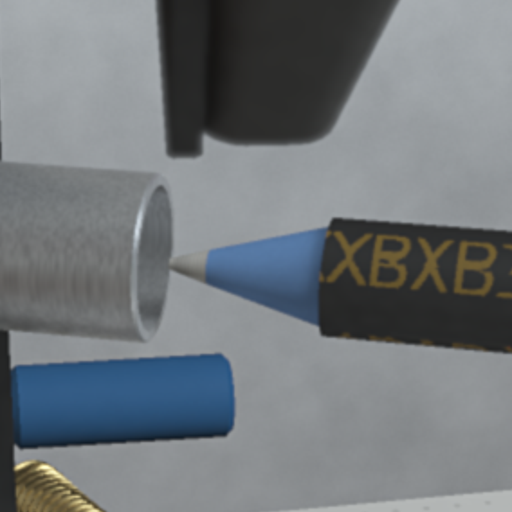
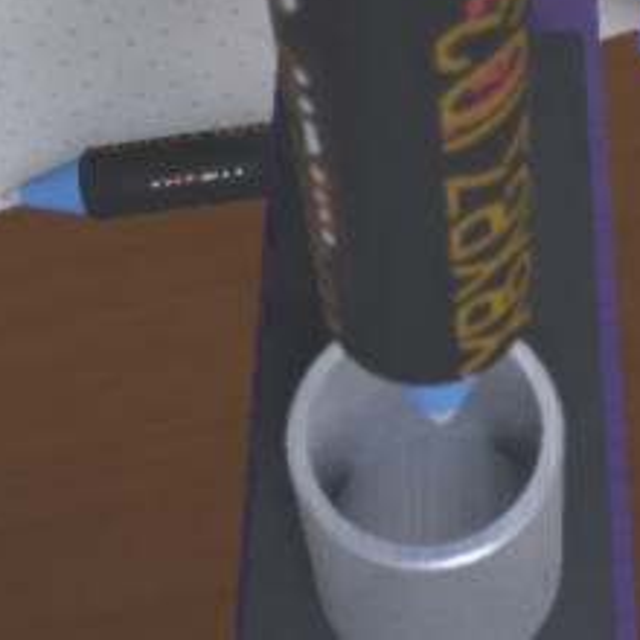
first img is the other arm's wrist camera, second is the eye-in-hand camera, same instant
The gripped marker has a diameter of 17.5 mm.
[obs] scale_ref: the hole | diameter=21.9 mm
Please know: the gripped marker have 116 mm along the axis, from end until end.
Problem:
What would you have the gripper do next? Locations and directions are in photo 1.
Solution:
It's lined up and straight, so push it straight in.

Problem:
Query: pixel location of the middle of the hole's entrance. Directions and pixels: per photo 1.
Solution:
(155, 258)

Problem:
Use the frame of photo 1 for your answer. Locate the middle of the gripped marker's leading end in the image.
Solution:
(170, 263)

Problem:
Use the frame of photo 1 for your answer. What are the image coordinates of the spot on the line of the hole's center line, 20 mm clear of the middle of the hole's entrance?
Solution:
(287, 269)

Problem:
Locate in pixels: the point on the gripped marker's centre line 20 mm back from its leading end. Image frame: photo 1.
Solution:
(304, 275)

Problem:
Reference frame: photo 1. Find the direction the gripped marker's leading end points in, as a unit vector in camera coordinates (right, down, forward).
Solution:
[-0.96, -0.10, 0.26]

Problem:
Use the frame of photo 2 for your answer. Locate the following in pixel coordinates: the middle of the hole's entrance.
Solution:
(424, 429)

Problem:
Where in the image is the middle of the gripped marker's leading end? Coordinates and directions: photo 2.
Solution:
(440, 416)

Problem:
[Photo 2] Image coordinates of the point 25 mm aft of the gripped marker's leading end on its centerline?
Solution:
(427, 279)

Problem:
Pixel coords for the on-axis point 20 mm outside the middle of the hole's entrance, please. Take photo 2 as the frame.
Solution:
(414, 326)

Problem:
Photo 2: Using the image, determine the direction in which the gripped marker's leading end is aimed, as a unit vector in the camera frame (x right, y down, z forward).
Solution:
[0.03, 0.66, 0.75]

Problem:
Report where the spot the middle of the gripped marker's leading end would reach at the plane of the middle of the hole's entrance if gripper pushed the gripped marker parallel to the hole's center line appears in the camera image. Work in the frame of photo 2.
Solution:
(441, 429)

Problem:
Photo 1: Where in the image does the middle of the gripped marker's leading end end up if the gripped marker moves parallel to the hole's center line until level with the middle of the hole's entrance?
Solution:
(152, 262)

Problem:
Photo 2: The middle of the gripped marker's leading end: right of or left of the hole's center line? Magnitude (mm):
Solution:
1.5 mm right

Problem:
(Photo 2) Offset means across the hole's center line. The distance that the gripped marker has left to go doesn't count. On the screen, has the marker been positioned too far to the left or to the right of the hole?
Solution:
It has been positioned too far to the right.
